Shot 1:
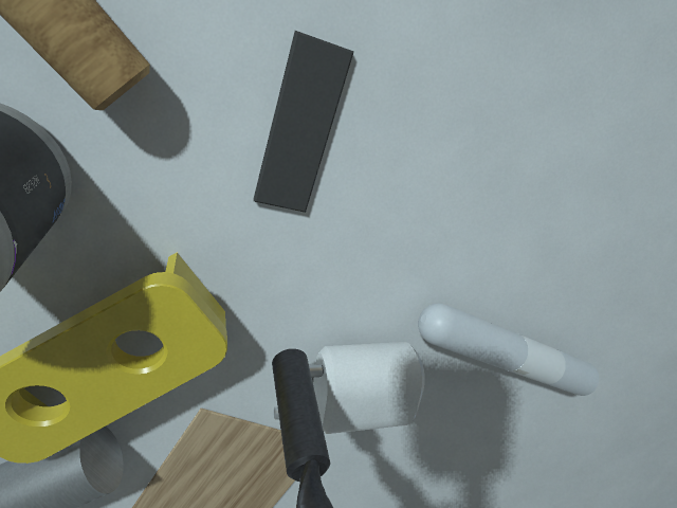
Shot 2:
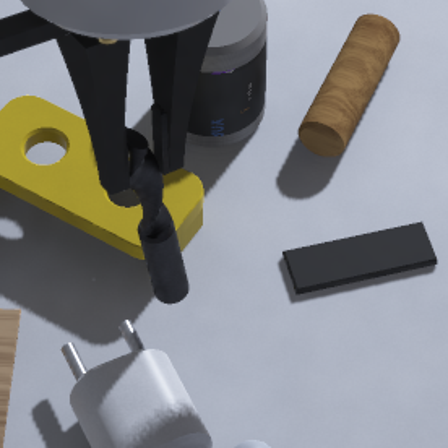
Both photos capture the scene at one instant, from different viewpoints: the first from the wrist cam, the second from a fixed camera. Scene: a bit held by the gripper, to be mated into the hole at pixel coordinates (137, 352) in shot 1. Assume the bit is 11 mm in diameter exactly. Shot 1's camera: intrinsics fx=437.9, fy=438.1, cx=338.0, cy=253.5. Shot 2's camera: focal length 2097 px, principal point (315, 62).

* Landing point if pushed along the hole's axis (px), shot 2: (172, 294)
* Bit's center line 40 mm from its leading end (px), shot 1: (312, 486)
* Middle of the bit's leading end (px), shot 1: (289, 358)
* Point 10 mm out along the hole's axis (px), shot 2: (127, 169)
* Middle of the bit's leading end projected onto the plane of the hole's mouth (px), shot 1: (288, 354)

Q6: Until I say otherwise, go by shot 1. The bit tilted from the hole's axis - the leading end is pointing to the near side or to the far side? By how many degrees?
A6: Near side, 7 degrees

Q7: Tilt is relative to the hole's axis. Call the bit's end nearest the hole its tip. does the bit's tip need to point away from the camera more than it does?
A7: yes
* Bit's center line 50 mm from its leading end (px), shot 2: (148, 200)
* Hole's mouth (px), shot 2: (128, 188)
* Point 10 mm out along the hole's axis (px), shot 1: (131, 377)
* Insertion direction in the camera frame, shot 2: [-0.03, 0.65, 0.76]
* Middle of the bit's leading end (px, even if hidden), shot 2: (172, 290)

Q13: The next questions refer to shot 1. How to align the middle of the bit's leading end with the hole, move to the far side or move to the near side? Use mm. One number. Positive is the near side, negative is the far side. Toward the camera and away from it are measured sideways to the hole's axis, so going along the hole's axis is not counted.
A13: 4.1

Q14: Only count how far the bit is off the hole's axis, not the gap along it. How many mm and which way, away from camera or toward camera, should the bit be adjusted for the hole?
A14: 4.1 mm toward the camera.

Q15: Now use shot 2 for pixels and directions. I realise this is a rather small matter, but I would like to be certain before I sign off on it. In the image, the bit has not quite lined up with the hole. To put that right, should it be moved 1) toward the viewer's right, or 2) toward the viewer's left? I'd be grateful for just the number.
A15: 2

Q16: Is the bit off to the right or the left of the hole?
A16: It's off to the right.

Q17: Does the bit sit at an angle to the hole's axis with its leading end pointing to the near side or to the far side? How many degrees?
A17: Far side, 3 degrees

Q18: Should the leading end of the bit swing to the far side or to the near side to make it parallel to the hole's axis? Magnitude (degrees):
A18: Near side, 3 degrees
